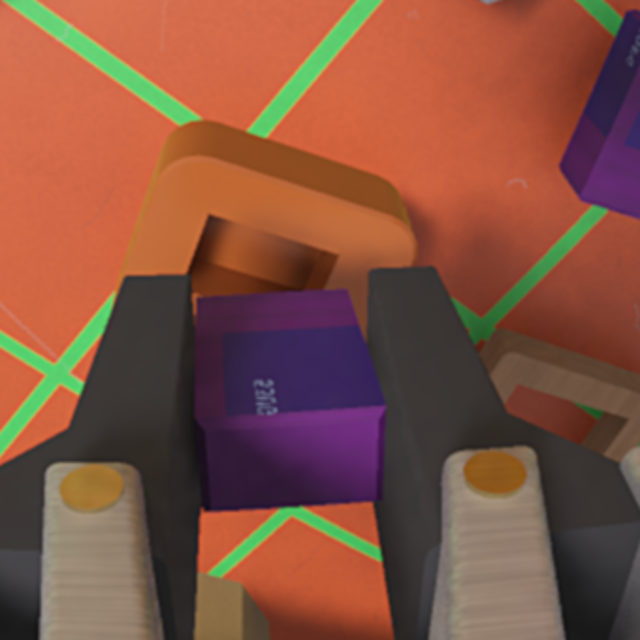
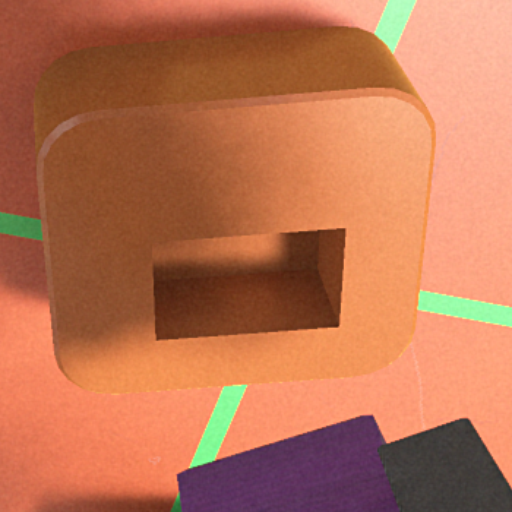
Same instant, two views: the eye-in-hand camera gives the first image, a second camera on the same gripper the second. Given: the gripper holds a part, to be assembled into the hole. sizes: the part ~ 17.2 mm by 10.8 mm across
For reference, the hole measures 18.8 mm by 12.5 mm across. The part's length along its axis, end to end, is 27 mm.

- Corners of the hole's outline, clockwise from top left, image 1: [208, 213], [339, 254], [306, 327], [179, 289]
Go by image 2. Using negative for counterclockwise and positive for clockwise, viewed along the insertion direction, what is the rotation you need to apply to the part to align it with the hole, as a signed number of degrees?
+21°
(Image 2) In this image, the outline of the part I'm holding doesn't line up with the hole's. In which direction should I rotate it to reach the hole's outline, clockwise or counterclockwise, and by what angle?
Clockwise, 21°.
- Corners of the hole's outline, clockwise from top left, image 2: [151, 242], [346, 227], [339, 327], [155, 340]
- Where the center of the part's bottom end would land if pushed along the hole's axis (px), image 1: [269, 246]
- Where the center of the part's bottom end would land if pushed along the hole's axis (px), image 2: [248, 318]
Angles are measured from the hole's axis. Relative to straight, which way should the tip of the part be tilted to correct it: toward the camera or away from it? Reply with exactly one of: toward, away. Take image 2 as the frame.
away
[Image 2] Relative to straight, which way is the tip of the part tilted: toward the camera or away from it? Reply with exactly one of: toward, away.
toward
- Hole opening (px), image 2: [247, 286]
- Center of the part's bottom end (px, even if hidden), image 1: [272, 331]
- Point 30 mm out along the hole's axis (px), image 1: [262, 408]
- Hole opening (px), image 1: [259, 272]
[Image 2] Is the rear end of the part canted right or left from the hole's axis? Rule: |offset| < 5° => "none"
none
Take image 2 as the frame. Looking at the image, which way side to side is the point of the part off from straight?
Right
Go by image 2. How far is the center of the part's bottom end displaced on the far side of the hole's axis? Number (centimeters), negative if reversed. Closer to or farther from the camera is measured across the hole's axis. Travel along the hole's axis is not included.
+0.41
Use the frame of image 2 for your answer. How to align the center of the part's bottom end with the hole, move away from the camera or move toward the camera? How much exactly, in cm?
Toward, 0.41 cm
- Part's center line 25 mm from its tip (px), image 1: [291, 452]
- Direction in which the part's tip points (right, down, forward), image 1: [-0.08, -0.31, 0.95]
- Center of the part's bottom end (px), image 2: [290, 471]
